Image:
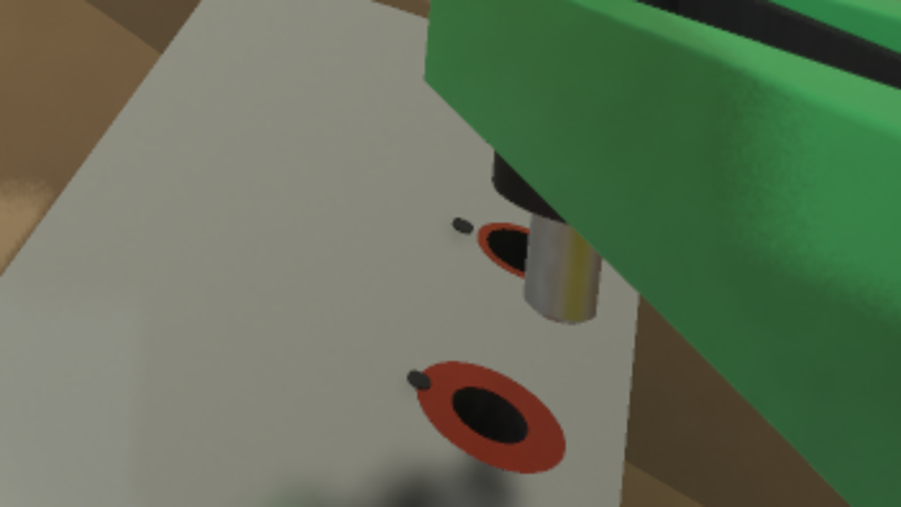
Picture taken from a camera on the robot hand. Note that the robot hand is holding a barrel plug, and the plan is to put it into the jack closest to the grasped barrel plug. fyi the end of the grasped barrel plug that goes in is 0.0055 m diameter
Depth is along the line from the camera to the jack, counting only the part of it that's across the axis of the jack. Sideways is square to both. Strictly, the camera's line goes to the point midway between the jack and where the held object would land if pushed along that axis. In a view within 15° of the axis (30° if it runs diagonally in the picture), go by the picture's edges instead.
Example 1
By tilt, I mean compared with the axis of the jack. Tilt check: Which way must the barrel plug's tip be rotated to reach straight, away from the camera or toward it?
The tip must be rotated 9° away from the camera.

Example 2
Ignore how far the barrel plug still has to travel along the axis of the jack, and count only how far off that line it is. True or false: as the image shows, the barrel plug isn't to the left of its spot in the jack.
True

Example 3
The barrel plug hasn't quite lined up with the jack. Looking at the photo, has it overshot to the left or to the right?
It has overshot to the right.

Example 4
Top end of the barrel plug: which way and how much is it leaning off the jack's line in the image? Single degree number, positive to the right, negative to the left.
-11°

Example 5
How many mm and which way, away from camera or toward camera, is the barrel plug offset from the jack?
4 mm away from the camera.

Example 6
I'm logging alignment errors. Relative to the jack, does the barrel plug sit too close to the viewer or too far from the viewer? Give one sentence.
It sits too far from the viewer.
